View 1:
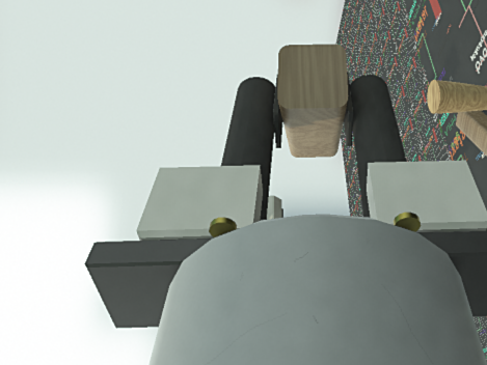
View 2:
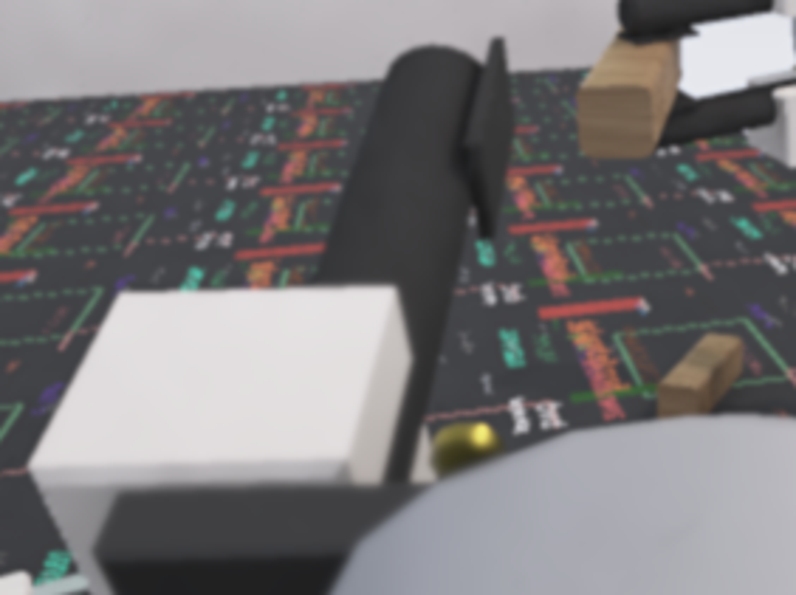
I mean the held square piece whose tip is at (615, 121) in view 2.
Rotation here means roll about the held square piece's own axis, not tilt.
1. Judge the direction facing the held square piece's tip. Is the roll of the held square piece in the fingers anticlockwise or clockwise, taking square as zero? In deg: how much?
0°
